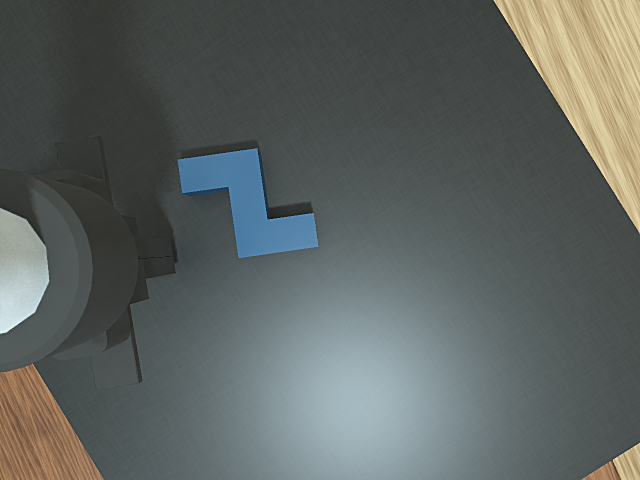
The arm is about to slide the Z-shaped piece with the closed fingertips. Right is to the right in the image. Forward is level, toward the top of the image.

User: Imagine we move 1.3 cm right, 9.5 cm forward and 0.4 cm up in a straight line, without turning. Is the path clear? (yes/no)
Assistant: no
